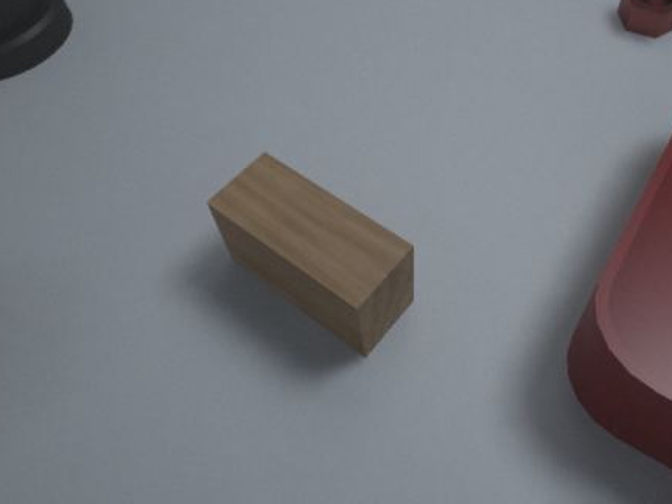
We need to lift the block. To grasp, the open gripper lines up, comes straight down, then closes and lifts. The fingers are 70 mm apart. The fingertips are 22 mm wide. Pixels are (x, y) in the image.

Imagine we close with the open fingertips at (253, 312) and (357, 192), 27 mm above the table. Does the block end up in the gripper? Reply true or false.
true
